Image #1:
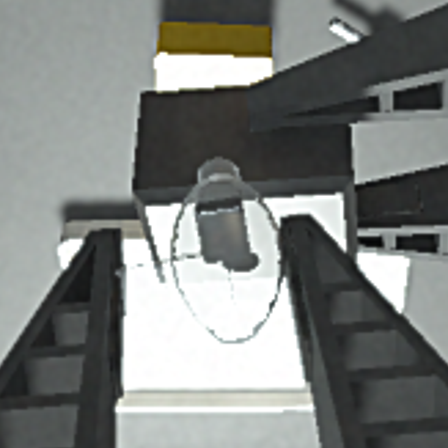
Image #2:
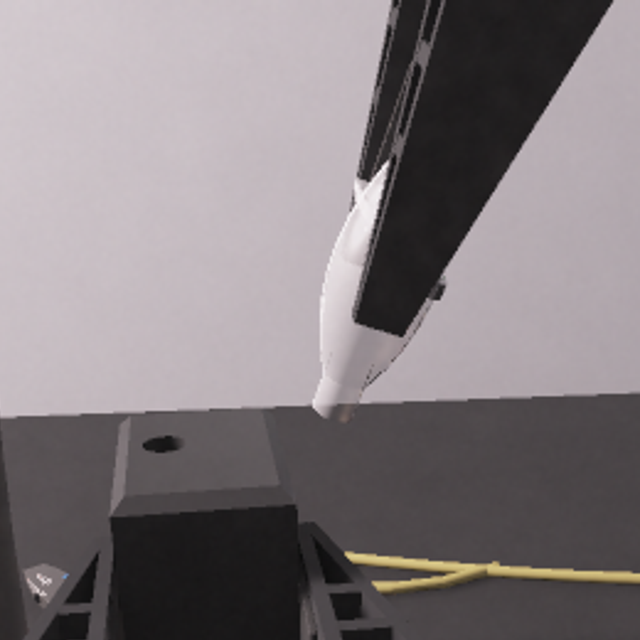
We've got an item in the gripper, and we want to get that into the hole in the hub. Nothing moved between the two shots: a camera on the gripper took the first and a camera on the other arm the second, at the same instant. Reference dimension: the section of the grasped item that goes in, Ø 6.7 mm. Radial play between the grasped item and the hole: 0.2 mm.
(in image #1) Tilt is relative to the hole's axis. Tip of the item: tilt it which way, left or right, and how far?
4° to the right

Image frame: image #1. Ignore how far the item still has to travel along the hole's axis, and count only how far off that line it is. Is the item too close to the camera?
Yes.

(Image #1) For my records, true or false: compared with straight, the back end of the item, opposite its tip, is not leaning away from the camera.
True

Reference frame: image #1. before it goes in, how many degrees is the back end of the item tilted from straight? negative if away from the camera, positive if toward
+20°

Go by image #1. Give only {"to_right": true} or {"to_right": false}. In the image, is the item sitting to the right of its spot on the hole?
{"to_right": false}

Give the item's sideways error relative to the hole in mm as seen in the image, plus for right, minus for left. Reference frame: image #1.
-4.0 mm

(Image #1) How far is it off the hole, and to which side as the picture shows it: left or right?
4.0 mm to the left
